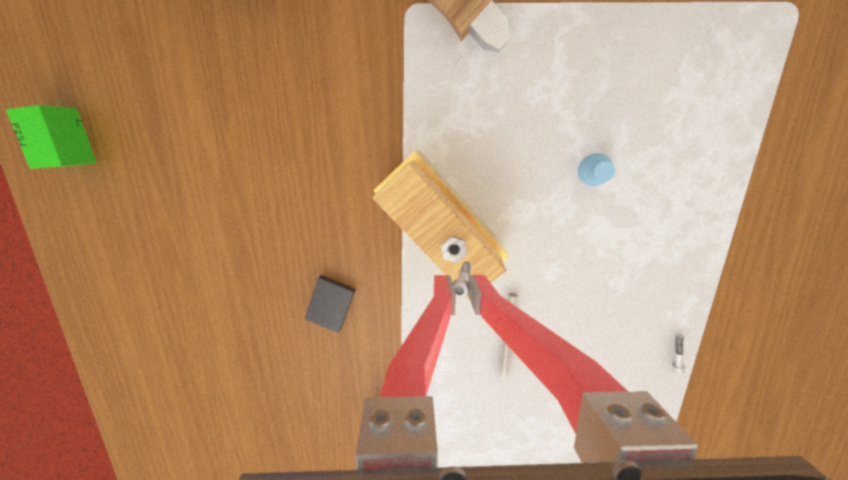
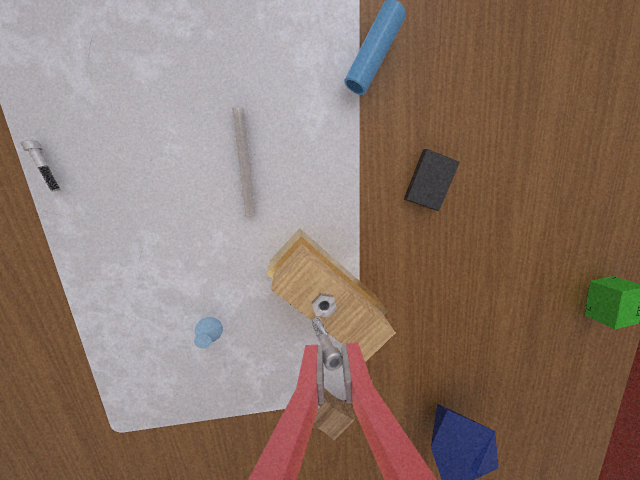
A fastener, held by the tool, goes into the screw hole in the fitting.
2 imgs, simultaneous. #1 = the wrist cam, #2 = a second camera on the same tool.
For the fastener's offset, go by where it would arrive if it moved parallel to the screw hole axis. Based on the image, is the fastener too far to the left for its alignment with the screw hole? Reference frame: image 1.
No
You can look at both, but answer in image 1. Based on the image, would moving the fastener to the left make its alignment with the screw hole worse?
No
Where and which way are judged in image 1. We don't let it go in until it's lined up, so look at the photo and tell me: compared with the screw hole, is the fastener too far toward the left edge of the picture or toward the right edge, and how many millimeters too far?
Toward the right edge, 7.7 mm
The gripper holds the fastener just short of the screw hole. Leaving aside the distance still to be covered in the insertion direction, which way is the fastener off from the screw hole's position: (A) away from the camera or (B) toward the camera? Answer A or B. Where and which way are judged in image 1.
A
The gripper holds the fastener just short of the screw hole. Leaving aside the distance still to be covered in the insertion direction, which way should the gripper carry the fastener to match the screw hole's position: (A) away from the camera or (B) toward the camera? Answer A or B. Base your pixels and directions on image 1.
B
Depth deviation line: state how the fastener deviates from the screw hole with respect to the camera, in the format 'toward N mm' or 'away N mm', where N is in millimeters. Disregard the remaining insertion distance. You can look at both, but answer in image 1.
away 3.4 mm
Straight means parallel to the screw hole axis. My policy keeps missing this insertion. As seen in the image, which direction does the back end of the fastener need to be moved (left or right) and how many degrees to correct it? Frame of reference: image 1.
Right, 8 degrees
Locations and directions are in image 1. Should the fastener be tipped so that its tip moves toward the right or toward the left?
Its tip should move toward the left.
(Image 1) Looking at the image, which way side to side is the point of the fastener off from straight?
Right
